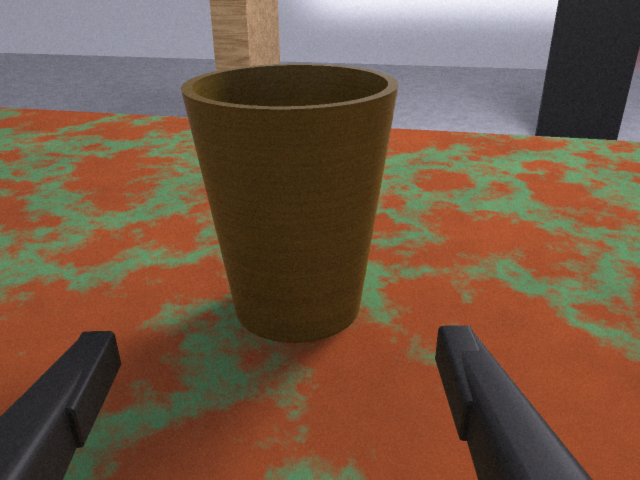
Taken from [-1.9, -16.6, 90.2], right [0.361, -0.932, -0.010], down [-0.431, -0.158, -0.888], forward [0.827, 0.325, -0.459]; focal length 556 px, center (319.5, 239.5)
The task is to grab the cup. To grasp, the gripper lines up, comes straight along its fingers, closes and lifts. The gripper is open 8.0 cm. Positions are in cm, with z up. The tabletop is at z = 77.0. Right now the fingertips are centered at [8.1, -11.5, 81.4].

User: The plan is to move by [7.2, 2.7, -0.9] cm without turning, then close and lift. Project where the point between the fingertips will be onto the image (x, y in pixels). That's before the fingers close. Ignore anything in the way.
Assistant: [294, 239]

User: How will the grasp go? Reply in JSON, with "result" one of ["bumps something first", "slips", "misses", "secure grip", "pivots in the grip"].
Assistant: {"result": "secure grip"}

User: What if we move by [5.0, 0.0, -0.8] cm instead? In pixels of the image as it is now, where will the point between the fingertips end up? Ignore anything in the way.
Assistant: [342, 275]

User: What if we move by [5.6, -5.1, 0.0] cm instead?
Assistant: [506, 274]

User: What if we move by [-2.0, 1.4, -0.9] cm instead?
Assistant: [189, 413]
